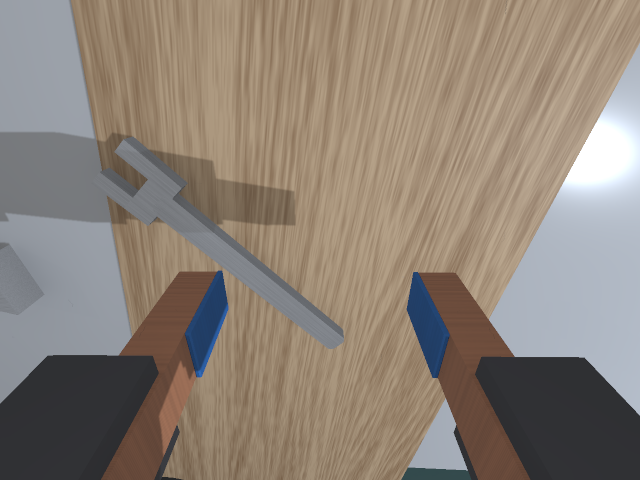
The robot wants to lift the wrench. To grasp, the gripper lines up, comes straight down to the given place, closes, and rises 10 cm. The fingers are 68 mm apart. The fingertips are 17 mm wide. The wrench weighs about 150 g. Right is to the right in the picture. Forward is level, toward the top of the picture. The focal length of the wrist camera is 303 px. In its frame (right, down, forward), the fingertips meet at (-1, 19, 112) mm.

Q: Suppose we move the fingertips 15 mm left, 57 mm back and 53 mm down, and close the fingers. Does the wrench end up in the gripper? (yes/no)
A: yes
